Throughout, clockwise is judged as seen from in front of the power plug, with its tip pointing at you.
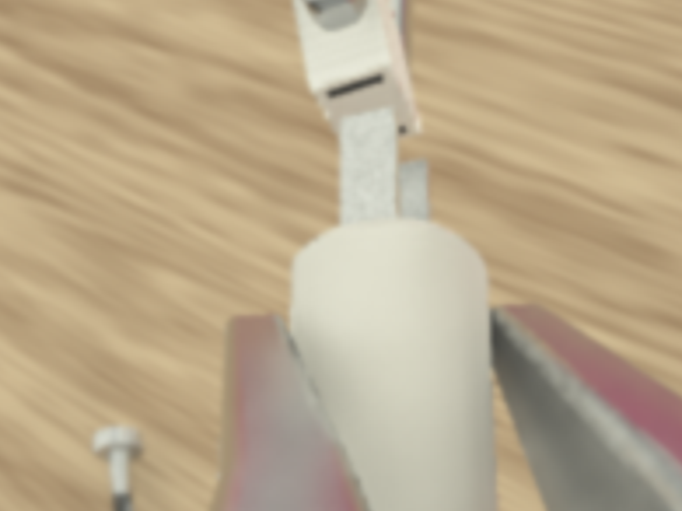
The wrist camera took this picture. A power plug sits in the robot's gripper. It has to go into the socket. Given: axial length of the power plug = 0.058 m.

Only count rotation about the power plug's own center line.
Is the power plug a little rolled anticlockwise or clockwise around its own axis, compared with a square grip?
clockwise
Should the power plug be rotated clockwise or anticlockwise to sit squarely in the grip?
anticlockwise
